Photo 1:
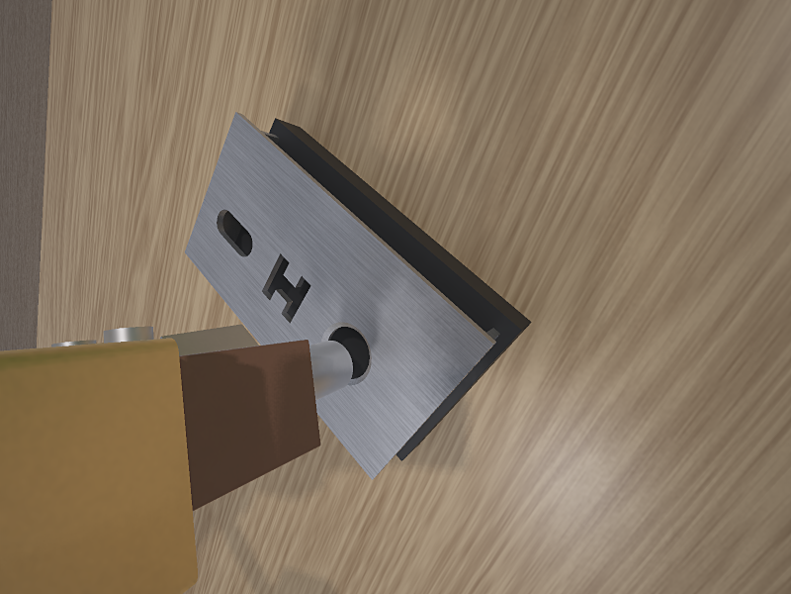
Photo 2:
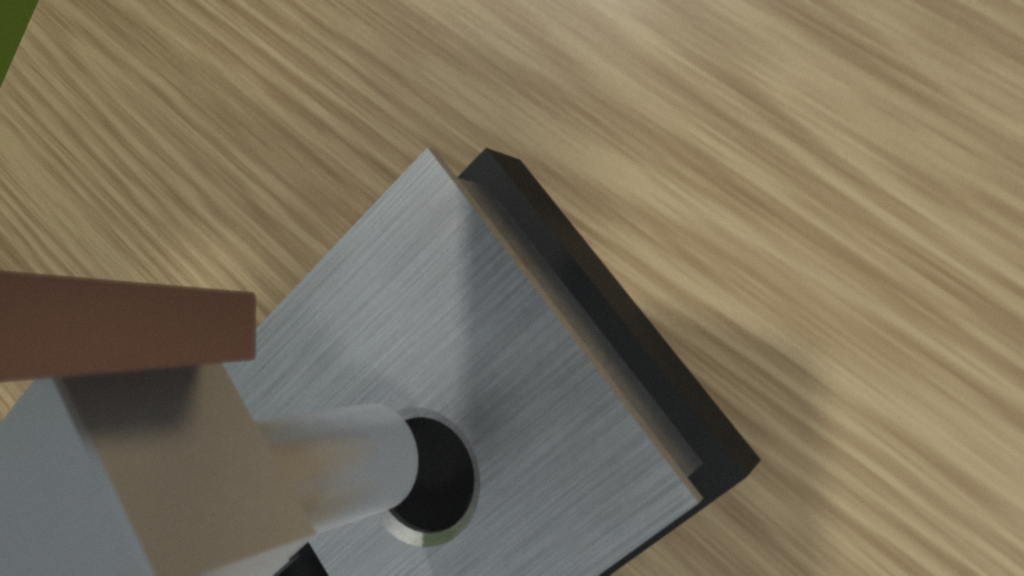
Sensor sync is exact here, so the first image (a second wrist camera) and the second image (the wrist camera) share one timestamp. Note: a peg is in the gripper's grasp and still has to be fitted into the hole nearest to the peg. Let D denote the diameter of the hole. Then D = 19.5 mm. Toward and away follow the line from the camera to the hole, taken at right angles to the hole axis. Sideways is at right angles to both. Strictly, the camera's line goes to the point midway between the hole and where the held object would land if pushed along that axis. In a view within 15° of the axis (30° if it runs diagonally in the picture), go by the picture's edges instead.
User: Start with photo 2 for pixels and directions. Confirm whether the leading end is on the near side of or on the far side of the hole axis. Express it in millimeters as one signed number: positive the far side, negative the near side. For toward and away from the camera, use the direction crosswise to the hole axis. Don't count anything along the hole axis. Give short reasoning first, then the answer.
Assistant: Photo 2: leading end at [382, 454], hole at [418, 476]
Photo 1: leading end at [336, 363], hole at [344, 353]
Let g be the gap along the axis, d the offset away from photo 2's camera, and s the offset downward in photo 2
s ≈ -5.2 mm
In photo 2 it looks 4.1 mm out along the axis: 0.56 g + 0.83 d + 0.03 s = 4.1
In photo 1 it looks 2.0 mm across the axis (down is positive): -0.99 d + 0.17 s = 2.0
Solving: g = 11.9 mm, d = -2.9 mm
Answer: -2.9
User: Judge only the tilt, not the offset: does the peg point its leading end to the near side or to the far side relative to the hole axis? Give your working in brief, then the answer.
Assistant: If it were straight, the peg would be seen about 36° from end-on
It's seen about 38° from end-on
Its back end leans 38 - 36 = 2° to the far side, so its leading end points to the near side
Answer: Near side
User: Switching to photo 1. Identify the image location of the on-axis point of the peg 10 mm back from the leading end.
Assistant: [315, 371]
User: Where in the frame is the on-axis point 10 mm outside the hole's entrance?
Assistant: [326, 361]
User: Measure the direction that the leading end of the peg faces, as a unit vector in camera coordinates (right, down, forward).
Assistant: [0.50, -0.07, 0.86]
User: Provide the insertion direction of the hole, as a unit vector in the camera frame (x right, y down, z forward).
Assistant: [0.51, -0.12, 0.85]
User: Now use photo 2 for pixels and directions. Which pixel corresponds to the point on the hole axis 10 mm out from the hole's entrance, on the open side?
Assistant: [384, 490]
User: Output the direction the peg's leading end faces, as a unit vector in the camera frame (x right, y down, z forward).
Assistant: [0.47, 0.03, 0.88]
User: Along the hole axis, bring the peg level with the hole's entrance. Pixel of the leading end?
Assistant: [423, 441]
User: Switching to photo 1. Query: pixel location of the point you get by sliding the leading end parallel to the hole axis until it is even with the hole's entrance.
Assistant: [358, 354]
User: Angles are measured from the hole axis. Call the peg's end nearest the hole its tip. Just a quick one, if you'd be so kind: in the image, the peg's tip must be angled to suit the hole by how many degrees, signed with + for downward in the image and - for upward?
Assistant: -2°
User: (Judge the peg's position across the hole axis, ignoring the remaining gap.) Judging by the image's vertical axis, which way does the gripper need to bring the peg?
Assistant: Up
